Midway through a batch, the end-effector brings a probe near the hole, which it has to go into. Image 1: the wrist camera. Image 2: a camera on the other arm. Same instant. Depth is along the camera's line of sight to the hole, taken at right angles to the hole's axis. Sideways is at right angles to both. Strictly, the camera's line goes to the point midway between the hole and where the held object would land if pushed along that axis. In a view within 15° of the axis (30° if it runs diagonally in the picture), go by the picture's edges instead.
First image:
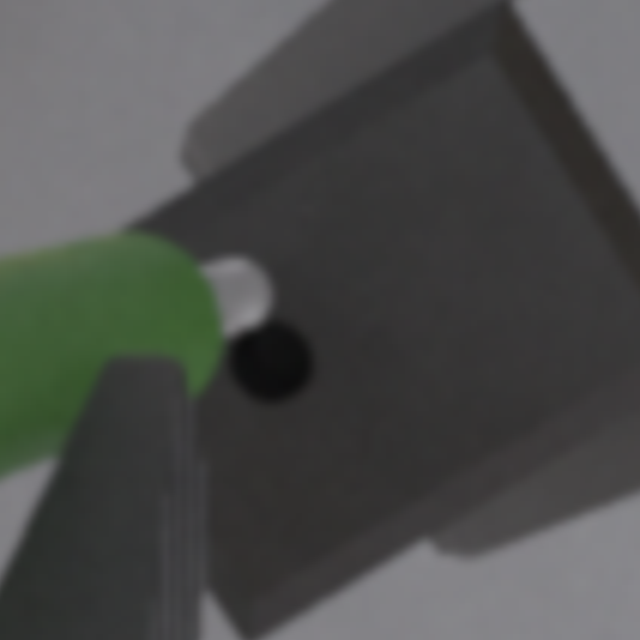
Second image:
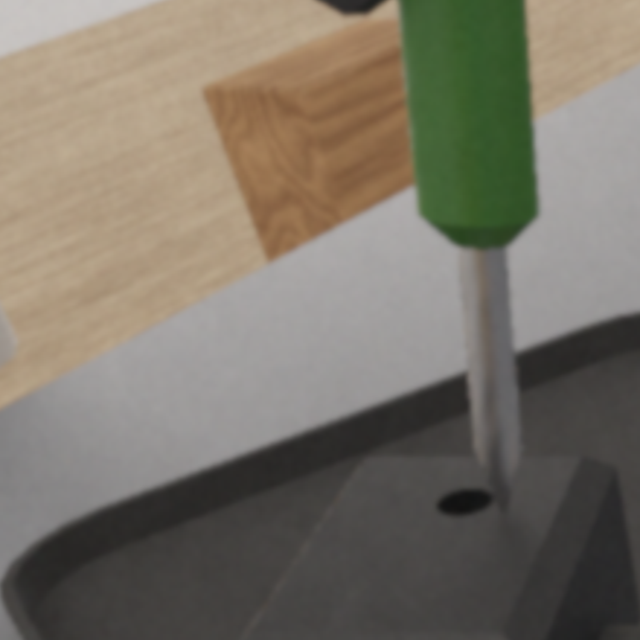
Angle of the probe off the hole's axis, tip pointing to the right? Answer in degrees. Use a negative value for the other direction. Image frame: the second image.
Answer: -7
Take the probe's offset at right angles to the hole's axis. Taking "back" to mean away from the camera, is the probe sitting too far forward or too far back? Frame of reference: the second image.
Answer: too far forward
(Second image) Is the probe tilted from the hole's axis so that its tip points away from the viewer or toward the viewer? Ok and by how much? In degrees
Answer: toward, 6°
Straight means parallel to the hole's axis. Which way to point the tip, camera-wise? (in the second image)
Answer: Away from the camera.
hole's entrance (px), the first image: (271, 361)
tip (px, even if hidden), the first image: (262, 285)
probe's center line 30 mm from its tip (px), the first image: (70, 344)
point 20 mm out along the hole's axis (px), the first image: (228, 403)
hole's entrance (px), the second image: (465, 501)
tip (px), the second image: (503, 511)
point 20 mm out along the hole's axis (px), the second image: (406, 247)
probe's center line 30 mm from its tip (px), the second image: (469, 90)
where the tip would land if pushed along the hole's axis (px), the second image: (504, 513)
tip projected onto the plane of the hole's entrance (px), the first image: (263, 285)
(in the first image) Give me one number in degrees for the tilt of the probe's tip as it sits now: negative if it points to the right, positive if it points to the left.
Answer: -9°
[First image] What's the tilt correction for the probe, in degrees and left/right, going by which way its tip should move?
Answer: 9° left
